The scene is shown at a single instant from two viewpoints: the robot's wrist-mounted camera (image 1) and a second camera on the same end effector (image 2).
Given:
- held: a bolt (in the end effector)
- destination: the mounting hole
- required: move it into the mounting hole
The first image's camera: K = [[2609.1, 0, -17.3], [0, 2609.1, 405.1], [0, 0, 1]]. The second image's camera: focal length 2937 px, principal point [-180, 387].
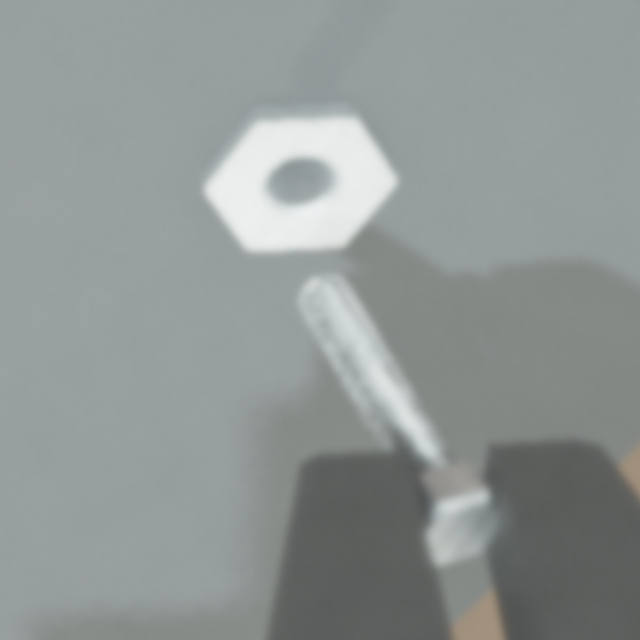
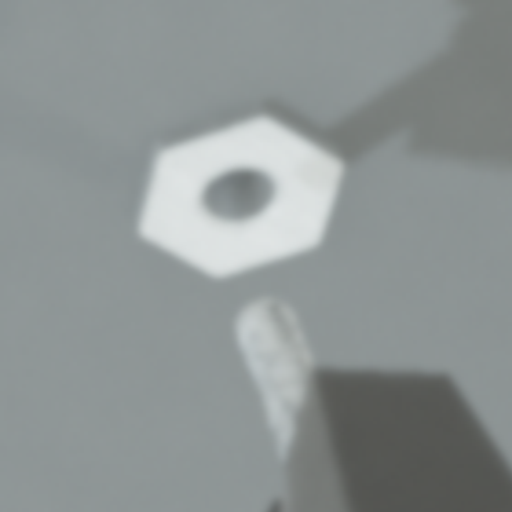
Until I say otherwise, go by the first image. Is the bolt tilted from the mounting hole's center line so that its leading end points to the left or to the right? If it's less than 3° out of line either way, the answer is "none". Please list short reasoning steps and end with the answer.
Leading end at [322, 293]
10 mm back along its center line: [391, 411]
If it were straight, that would be at [347, 419]
The difference has a component of 45.0 px to the right
At about 18.59 px/mm, that's 45.0 / 18.59 = 2.4 mm
Its back end leans asin(2.4 / 10) = 14° that way, so its leading end points to the left
Final answer: Left
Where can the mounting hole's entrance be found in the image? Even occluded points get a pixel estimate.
[301, 185]
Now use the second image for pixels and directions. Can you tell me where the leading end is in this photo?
[265, 322]
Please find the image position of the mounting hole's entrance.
[240, 199]
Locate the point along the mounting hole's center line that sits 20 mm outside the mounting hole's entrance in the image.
[299, 470]
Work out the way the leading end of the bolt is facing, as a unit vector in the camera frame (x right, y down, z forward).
[-0.06, -0.52, 0.85]
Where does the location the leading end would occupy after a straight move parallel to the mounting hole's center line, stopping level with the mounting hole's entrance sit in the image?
[238, 199]
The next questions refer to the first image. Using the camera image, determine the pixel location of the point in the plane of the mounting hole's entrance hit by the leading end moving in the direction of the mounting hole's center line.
[300, 184]
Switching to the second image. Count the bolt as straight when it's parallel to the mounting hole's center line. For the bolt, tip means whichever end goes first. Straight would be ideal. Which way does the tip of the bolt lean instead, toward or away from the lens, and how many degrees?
Away from the lens, 14°
